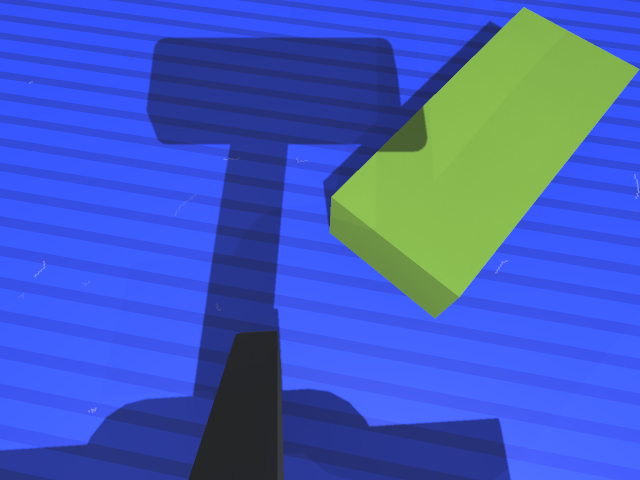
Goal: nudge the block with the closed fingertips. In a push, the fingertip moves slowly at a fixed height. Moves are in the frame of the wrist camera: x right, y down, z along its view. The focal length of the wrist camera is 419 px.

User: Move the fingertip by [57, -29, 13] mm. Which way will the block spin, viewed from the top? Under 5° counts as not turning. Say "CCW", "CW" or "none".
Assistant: CCW

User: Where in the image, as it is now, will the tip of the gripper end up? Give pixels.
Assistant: [461, 230]

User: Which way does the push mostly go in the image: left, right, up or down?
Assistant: right

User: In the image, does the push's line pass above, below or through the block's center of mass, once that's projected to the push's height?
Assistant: Below it
